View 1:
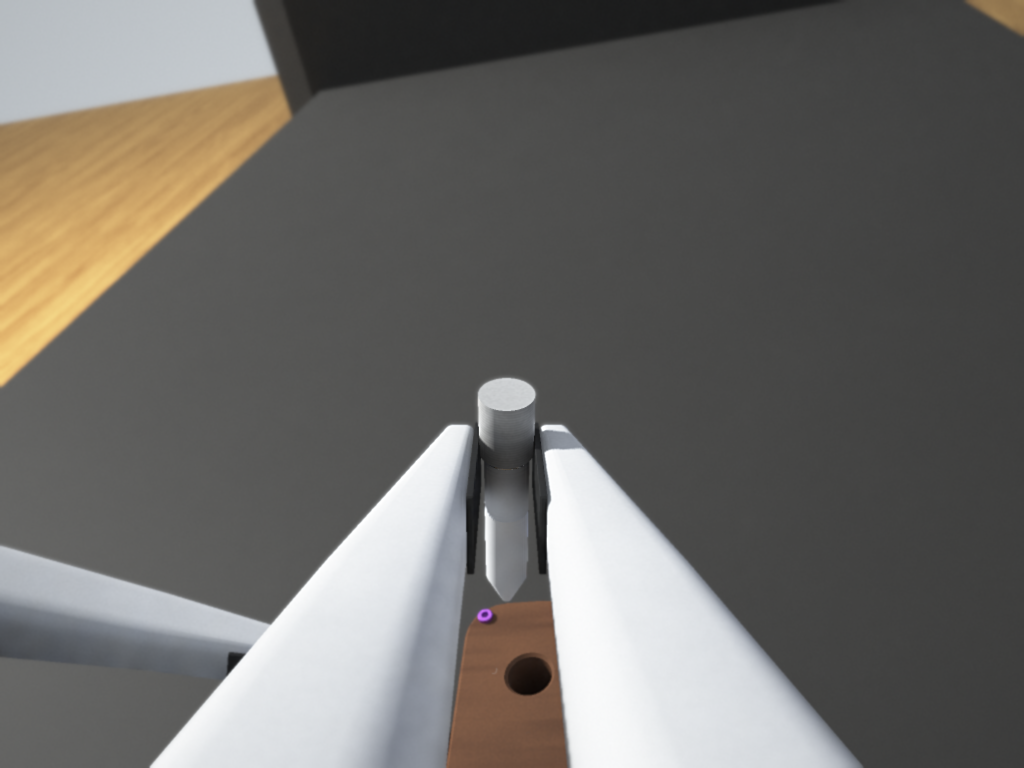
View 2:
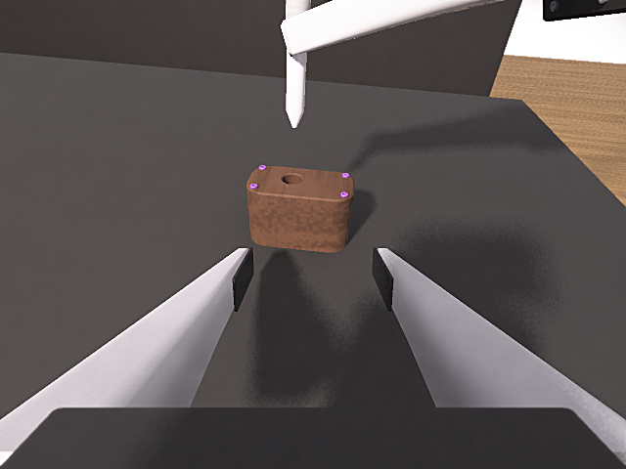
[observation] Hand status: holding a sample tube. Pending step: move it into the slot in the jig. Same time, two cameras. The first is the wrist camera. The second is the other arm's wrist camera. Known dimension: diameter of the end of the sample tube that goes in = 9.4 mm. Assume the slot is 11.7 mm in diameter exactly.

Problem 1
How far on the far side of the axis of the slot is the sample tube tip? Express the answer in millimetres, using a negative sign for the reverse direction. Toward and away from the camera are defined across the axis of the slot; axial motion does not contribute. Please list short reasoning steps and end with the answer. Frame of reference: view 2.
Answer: View 2: tip at [294, 127], slot at [292, 178]
View 1: tip at [506, 597], slot at [529, 674]
Let g be the gap along the axis, d the offset away from view 2's camera, and s the offset to the right in view 2
s ≈ 1.2 mm
In view 2 it looks 26.7 mm out along the axis: 0.87 g + 0.5 d = 26.7
In view 1 it looks -0.3 mm across the axis (right is positive): 0.99 d - 0.14 s = -0.3
Solving: g = 30.8 mm, d = -0.1 mm
Final answer: -0.1
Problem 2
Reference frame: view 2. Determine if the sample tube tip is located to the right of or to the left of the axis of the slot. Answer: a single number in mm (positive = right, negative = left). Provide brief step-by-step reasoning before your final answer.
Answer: Tip at [294, 127], slot at [292, 178]
Gap along the axis ≈ 30.9 mm
Pushed straight in, it lands at [294, 178]
Its miss has a component of 2.0 px right
Scale that way ≈ 1.72 px/mm
Offset = 2.0 / 1.72 = 1.2 mm
Final answer: +1.2
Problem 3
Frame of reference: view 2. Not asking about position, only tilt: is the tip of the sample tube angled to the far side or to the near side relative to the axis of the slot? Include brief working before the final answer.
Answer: If it were straight, the sample tube would be seen about 68° from end-on
It's seen about 79° from end-on
Its upper end leans 79 - 68 = 11° to the far side, so its tip points to the near side
Final answer: Near side
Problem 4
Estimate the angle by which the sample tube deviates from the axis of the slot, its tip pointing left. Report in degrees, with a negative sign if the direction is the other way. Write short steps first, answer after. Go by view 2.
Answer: Tip at [294, 127]
50 mm back along its center line: [297, 15]
If it were straight, that would be at [295, 16]
The difference has a component of 2.2 px right
At about 2.23 px/mm, that's 2.2 / 2.23 = 1.0 mm
Its upper end leans asin(1.0 / 50) = 1° that way, so its tip points left
Final answer: +1
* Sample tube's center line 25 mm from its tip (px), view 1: [506, 520]
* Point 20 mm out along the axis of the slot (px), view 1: [515, 623]
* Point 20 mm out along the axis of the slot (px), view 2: [292, 146]
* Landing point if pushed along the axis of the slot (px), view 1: [529, 677]
